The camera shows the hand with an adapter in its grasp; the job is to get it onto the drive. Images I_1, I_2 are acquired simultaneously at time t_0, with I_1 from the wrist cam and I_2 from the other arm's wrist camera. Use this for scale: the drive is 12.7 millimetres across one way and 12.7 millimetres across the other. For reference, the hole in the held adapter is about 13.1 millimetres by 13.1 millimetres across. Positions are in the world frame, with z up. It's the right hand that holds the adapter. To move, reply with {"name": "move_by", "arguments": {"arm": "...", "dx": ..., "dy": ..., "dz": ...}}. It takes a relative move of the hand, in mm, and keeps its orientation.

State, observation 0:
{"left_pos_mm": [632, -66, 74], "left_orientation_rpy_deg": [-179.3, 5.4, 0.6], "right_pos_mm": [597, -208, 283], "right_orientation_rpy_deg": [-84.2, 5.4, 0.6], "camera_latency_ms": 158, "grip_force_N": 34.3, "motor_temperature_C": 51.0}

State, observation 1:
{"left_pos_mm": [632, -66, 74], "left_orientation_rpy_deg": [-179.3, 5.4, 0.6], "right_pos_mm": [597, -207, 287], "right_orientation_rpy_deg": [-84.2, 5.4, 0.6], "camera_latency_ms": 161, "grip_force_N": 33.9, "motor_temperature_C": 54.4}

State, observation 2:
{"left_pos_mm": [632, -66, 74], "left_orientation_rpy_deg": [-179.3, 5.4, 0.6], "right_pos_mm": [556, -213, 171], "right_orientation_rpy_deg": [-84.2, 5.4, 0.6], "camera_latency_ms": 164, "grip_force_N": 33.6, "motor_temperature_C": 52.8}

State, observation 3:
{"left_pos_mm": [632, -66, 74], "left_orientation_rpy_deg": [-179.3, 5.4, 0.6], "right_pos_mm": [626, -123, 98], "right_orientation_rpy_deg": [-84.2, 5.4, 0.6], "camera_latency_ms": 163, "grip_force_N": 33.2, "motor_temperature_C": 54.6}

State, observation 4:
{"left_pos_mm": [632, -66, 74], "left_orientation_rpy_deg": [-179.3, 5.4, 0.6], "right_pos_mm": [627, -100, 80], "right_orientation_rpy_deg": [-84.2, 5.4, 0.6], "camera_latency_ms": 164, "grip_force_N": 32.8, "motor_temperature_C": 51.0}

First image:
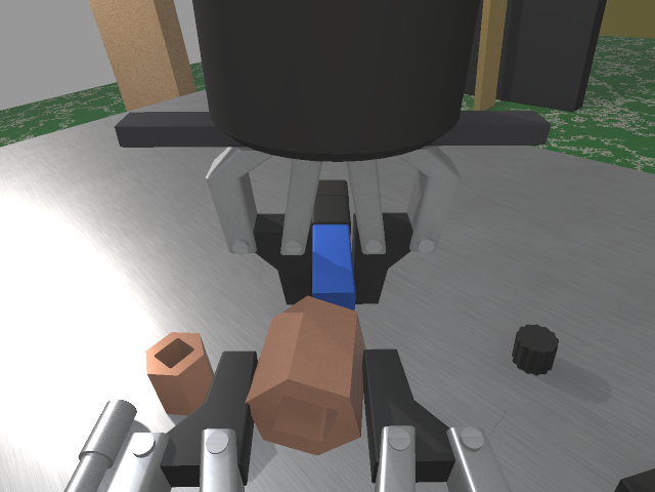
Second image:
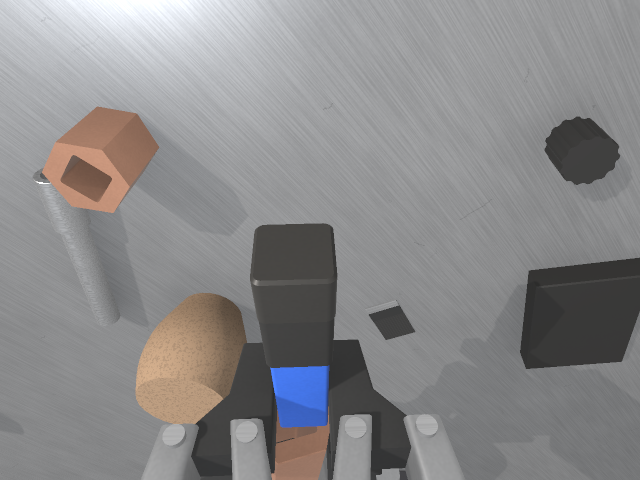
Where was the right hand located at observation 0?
[597, -208, 283]
